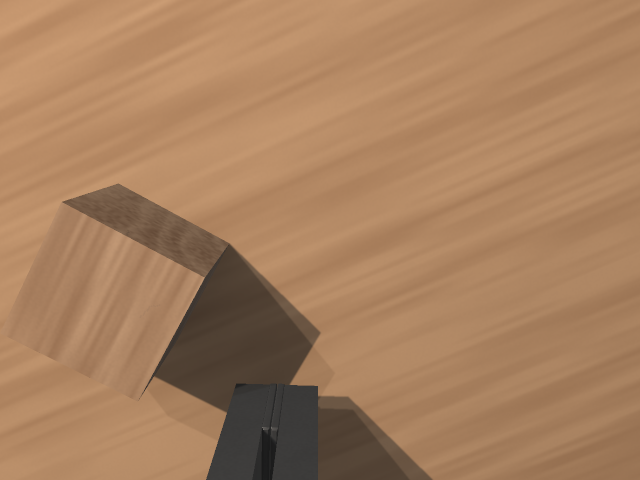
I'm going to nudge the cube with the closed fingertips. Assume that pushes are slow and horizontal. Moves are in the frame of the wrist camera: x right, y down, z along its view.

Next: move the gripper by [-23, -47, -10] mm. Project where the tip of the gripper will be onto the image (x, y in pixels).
[193, 255]

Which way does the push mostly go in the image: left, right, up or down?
up

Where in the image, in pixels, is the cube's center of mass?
[127, 283]

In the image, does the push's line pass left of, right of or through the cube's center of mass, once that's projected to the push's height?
Right of it

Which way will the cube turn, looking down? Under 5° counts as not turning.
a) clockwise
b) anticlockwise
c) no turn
b

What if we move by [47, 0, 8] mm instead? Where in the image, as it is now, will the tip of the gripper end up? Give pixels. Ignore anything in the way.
[427, 401]
